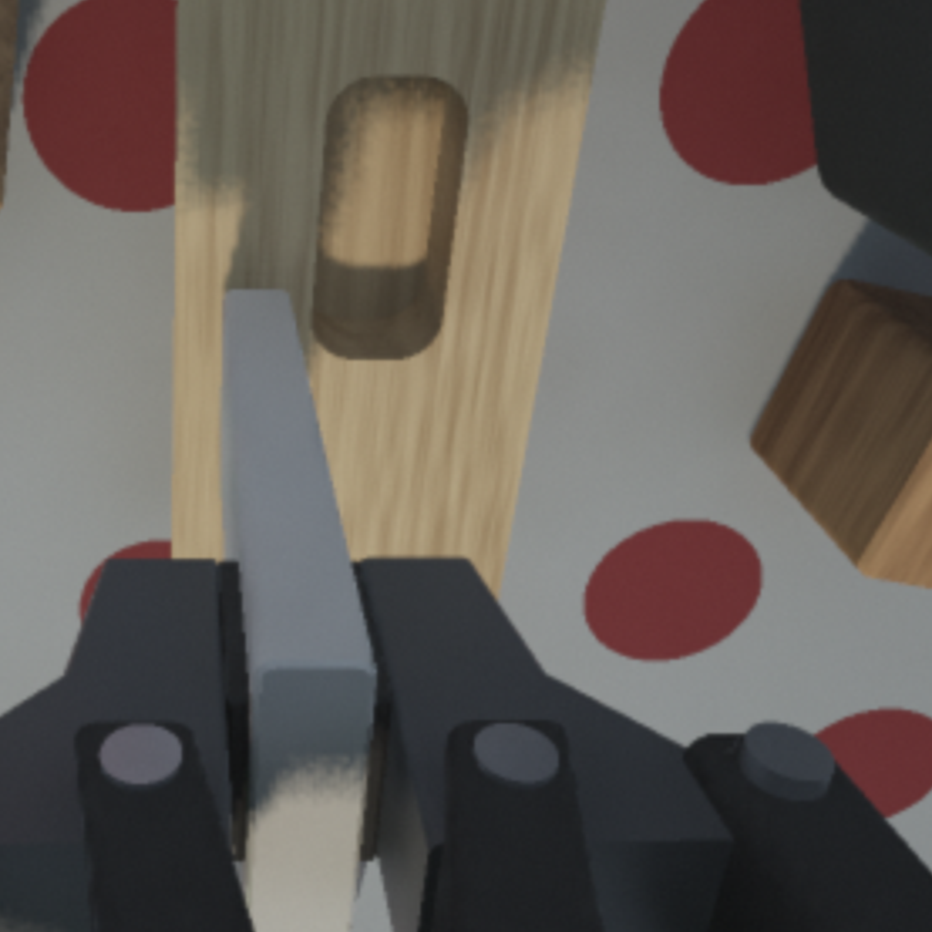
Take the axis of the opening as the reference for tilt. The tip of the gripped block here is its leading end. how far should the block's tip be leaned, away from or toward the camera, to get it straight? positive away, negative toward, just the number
-2°
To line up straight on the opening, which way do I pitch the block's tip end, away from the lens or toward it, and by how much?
Toward the lens, 2°
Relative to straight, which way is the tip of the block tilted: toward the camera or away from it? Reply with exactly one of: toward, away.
away
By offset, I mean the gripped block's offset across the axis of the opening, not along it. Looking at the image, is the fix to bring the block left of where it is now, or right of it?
The fix is to bring it right.
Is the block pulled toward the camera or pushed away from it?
pushed
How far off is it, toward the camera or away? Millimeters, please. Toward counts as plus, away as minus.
-13.8 mm
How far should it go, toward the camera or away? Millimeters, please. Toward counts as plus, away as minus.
+13.8 mm
